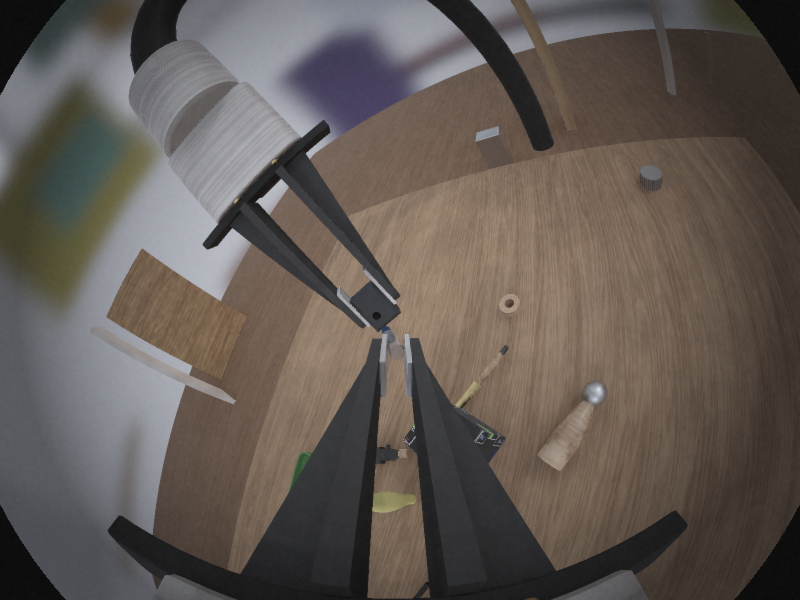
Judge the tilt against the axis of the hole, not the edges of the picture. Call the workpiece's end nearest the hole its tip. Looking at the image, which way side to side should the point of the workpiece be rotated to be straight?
Right
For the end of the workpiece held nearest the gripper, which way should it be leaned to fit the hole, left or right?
left
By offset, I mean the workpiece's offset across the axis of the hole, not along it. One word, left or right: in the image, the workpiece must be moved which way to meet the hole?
left
